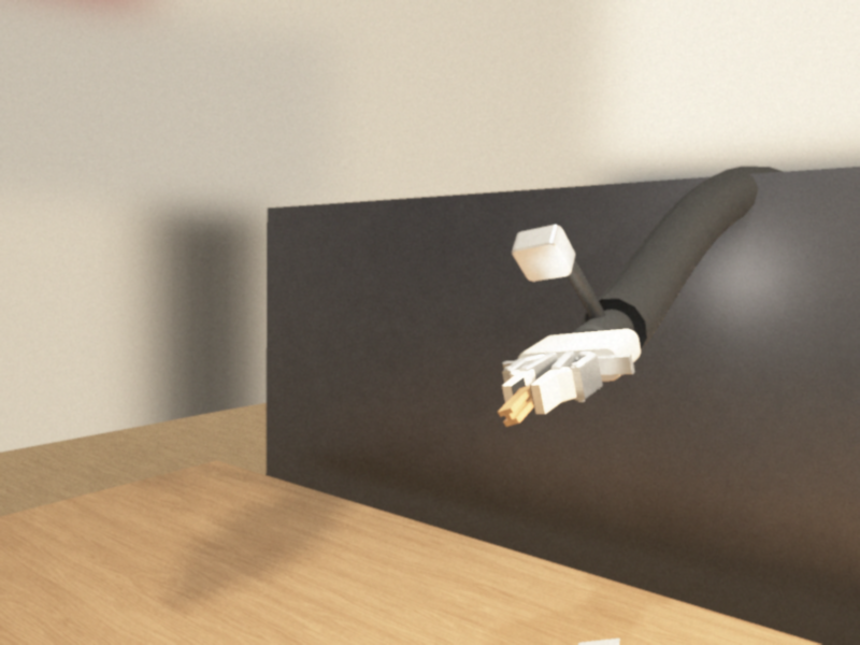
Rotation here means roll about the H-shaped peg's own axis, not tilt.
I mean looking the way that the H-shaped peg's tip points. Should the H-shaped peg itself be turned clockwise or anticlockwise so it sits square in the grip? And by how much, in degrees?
Anticlockwise, 16°

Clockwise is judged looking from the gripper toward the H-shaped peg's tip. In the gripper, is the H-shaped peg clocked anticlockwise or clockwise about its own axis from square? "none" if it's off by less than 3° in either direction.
Clockwise

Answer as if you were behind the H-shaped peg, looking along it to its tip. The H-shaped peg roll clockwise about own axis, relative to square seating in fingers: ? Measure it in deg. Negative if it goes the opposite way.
16

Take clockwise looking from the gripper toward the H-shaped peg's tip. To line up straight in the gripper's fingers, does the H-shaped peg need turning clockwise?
No
